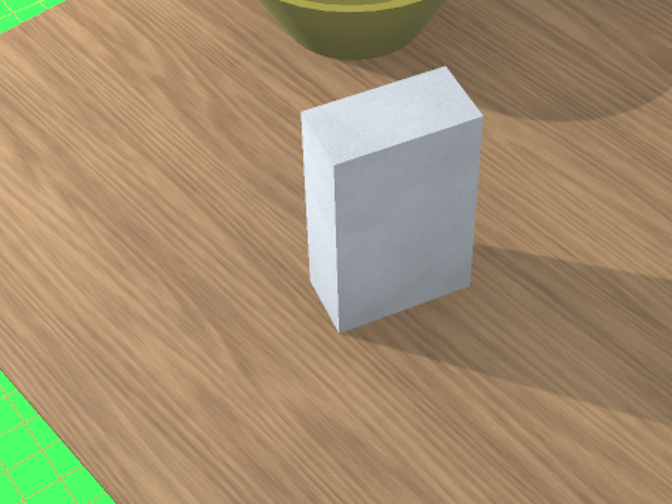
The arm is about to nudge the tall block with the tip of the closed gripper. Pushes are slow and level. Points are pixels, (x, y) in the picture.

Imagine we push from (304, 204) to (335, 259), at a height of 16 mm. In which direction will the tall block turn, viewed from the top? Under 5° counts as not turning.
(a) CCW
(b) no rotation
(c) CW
a

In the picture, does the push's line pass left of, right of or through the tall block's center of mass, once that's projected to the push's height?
Left of it

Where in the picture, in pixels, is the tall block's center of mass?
(390, 204)

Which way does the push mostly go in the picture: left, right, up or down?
down
